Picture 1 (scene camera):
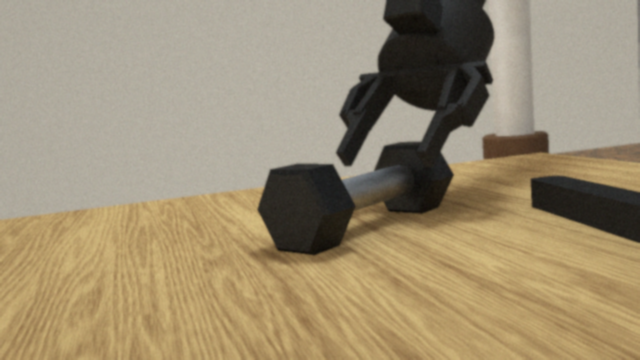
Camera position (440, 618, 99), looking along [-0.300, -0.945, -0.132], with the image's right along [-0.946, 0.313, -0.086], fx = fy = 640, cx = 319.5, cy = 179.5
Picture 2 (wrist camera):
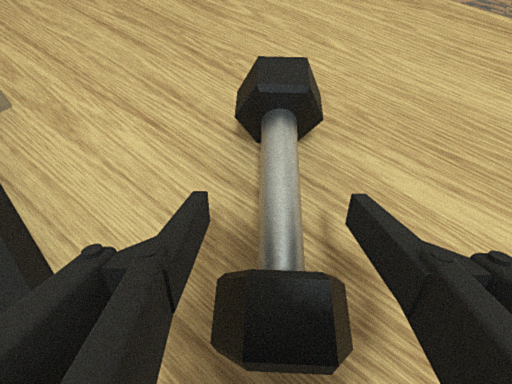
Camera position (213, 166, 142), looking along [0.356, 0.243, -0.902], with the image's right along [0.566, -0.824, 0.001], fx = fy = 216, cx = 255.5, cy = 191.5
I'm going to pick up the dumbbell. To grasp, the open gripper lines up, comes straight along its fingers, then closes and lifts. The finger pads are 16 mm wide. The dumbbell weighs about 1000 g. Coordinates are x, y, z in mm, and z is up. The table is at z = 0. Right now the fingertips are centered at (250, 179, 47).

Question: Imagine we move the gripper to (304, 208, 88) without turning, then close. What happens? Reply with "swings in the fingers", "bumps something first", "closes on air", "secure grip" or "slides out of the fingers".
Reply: closes on air
